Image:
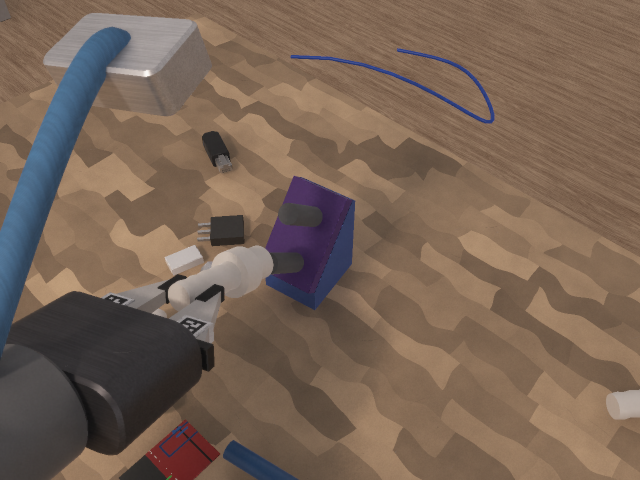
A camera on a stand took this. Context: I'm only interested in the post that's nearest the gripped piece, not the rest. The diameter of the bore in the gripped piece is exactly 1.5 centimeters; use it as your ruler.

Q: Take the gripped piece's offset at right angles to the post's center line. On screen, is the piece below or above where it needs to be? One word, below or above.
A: above
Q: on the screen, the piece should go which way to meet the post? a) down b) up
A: a
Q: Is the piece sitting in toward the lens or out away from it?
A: in
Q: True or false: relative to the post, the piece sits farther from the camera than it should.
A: False
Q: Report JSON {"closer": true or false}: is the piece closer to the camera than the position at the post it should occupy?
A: {"closer": true}
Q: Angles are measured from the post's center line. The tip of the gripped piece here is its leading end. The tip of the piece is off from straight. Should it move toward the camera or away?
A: away
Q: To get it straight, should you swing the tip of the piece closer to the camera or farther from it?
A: farther
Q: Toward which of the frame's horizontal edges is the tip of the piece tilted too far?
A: Toward the top edge
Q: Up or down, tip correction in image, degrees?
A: Down 14°
